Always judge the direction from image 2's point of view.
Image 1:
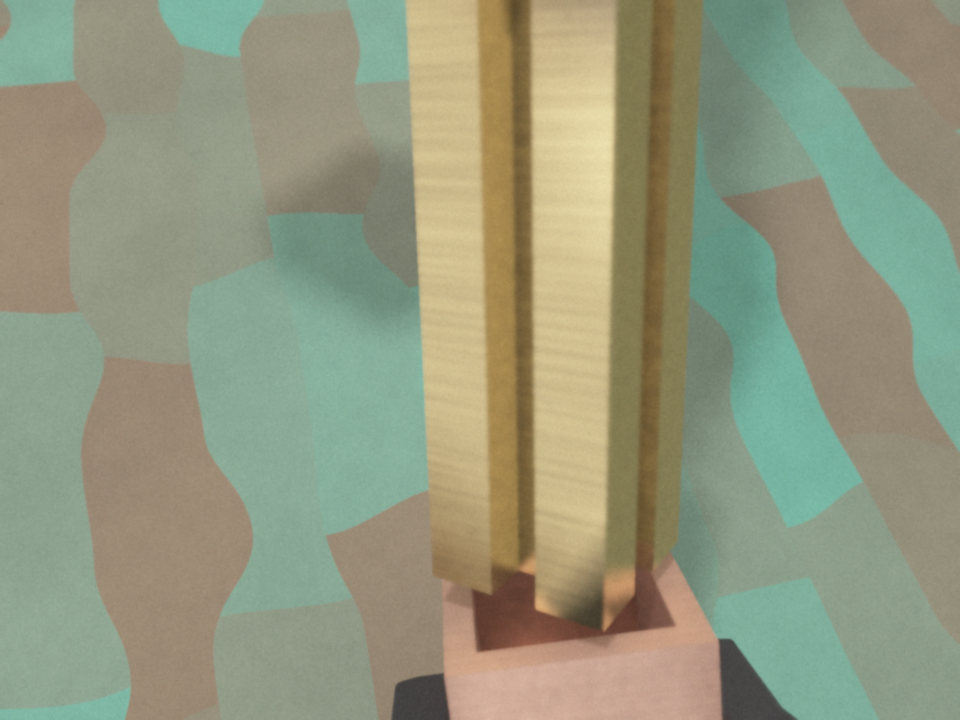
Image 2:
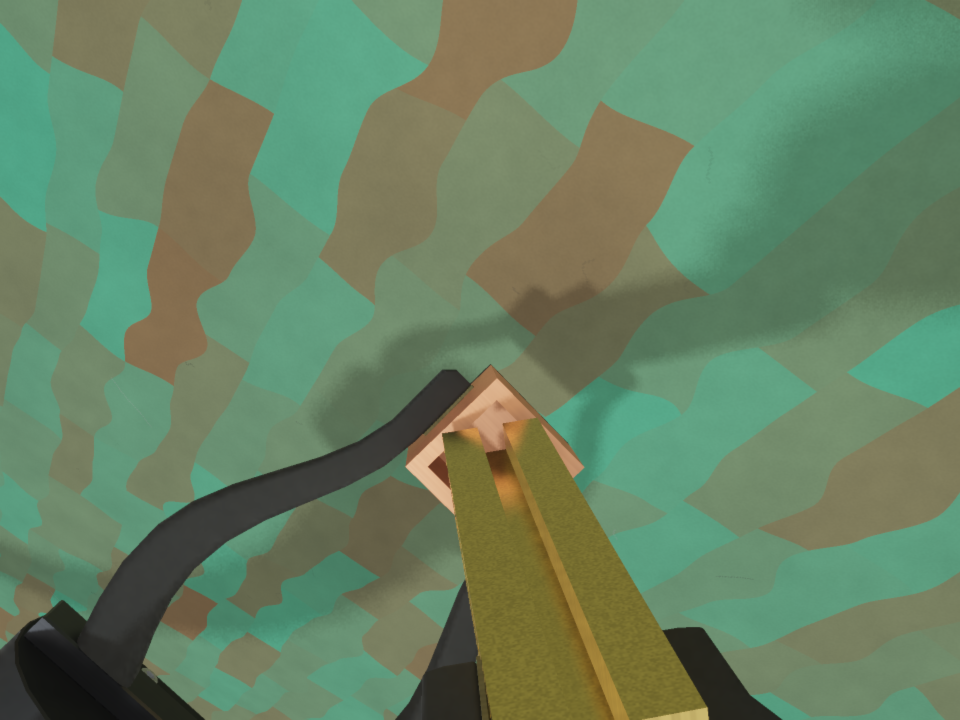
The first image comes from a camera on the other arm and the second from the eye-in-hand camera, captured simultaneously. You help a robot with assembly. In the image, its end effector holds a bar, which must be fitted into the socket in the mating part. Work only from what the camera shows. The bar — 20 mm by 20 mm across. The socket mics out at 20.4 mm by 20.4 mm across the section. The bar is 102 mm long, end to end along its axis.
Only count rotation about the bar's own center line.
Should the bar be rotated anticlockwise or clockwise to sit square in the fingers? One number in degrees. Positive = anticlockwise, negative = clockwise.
0

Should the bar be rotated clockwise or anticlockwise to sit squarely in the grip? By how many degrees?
0 deg

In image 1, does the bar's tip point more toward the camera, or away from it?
away
